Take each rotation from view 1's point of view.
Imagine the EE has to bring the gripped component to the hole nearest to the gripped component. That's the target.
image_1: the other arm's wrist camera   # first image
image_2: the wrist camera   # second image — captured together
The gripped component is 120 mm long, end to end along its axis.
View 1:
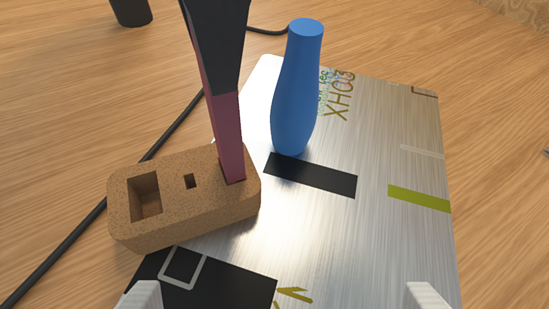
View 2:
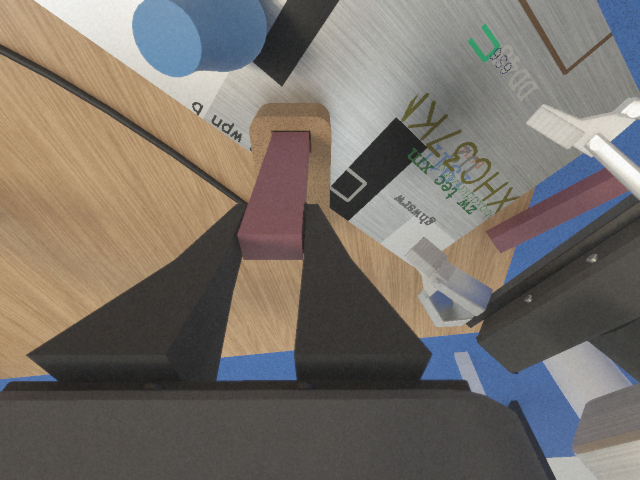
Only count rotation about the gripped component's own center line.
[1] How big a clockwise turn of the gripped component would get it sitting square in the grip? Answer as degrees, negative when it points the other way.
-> 0
